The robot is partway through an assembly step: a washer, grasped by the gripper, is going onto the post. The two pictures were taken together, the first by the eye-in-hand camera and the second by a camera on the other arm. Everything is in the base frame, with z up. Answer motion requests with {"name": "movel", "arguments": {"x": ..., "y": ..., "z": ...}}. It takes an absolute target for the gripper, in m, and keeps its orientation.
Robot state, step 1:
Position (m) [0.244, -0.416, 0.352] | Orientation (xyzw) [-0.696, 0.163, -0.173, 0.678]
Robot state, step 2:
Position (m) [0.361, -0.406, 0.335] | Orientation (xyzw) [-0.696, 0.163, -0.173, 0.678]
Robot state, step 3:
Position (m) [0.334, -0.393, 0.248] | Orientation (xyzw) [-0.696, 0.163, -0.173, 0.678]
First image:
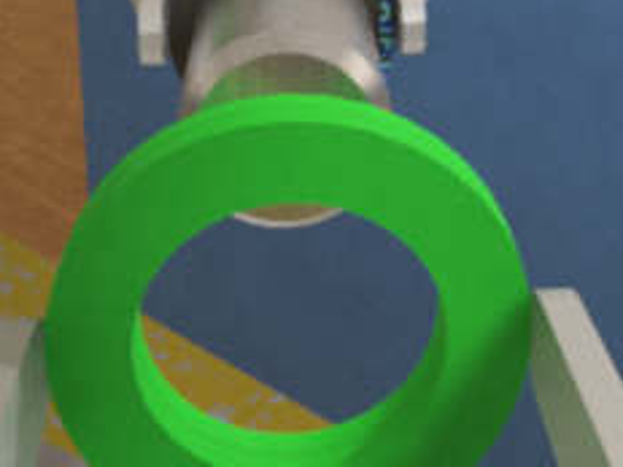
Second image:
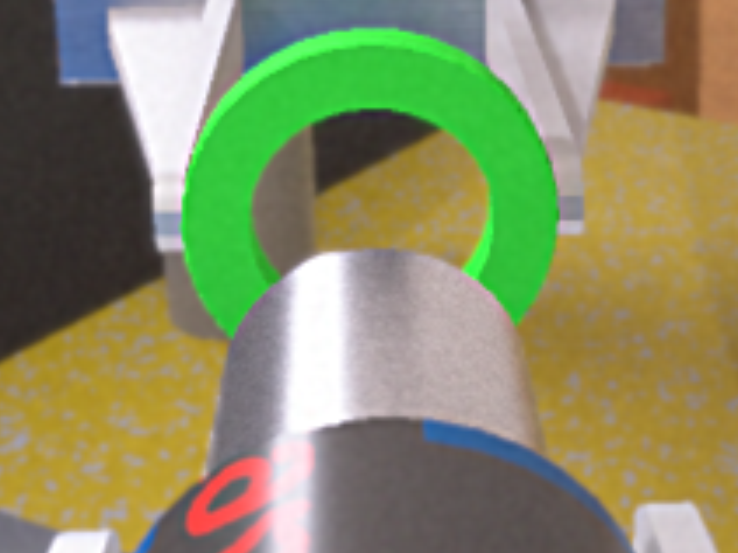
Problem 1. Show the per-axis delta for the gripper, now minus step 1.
[0.090, 0.023, -0.104]

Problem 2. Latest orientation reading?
[-0.696, 0.163, -0.173, 0.678]

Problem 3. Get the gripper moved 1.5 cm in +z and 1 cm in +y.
{"name": "movel", "arguments": {"x": 0.334, "y": -0.383, "z": 0.263}}
